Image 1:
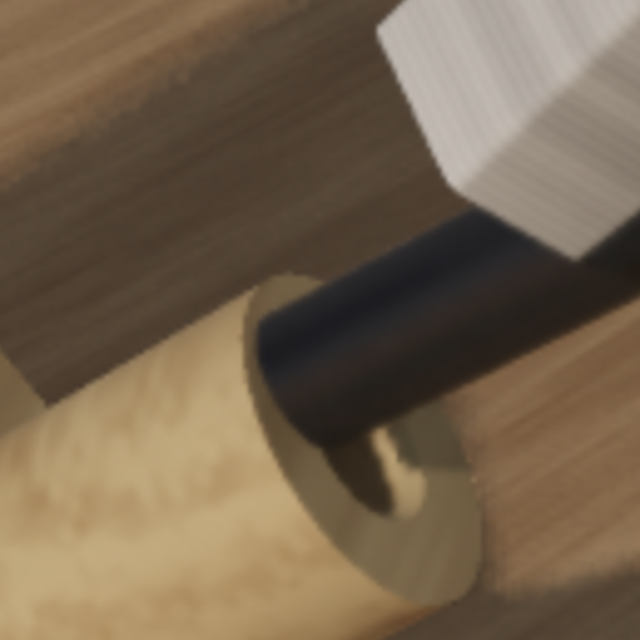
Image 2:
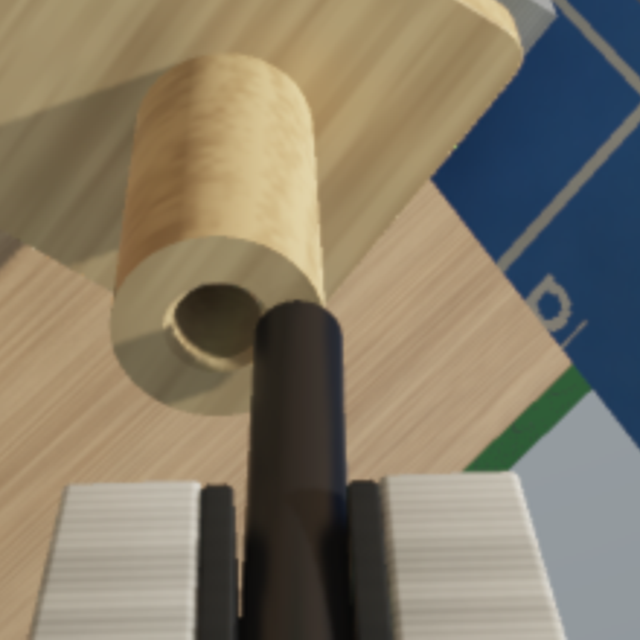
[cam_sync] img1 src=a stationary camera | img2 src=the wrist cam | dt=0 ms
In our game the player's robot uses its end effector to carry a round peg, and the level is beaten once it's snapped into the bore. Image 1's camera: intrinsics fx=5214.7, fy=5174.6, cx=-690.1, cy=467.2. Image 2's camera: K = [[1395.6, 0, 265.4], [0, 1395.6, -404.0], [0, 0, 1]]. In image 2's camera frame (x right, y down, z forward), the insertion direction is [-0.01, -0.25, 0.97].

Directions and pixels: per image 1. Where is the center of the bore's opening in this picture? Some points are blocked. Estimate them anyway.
(363, 438)
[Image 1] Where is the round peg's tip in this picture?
(303, 381)
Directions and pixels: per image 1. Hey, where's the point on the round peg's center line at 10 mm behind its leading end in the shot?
(495, 282)
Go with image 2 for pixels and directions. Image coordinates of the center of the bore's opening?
(217, 327)
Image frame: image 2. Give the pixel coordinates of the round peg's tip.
(298, 338)
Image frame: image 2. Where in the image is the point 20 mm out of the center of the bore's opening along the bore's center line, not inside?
(209, 573)
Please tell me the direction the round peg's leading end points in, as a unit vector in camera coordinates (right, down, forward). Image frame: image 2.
[0.03, -0.24, 0.97]
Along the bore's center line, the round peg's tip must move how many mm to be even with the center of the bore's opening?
1 mm
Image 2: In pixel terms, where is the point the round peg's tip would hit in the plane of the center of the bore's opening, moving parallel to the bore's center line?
(298, 323)
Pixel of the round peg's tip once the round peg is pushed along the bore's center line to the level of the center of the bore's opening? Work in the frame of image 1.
(276, 396)
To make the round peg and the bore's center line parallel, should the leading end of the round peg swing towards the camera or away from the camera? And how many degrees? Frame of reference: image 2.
1 degree towards
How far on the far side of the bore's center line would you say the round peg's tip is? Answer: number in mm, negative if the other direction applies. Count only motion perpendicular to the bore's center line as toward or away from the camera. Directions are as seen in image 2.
0
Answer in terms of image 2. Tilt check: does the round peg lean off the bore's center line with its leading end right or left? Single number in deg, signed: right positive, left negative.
2
